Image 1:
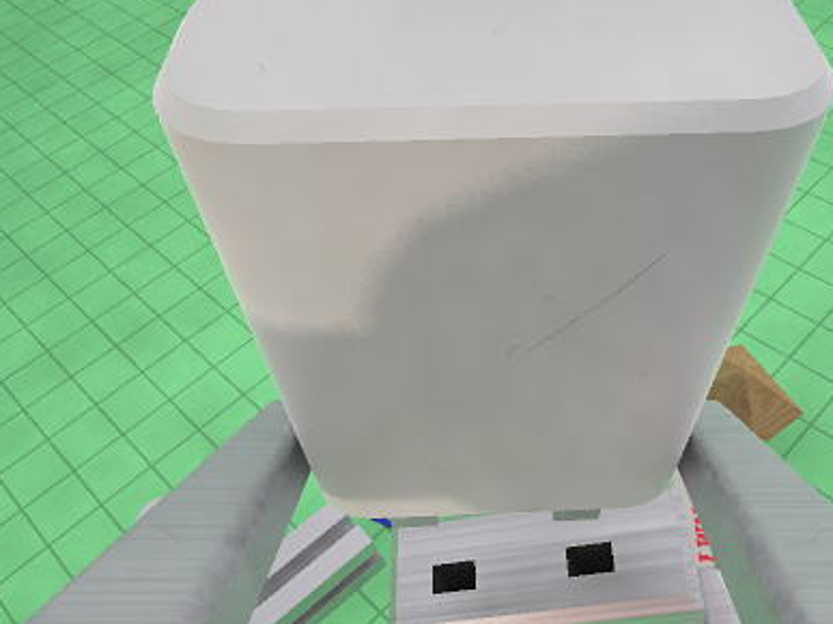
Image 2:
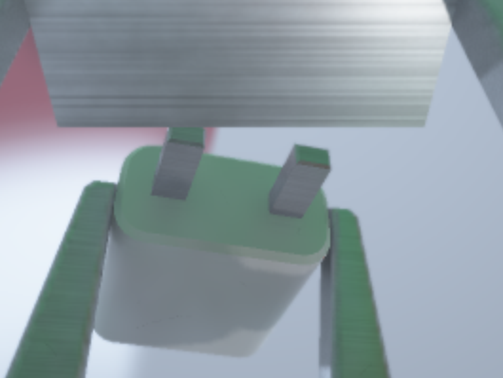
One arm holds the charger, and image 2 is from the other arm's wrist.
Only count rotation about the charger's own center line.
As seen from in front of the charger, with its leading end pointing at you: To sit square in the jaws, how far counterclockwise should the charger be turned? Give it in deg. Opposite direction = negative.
3
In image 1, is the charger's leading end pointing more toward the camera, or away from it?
Away
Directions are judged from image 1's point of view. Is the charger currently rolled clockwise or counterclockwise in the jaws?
Counterclockwise
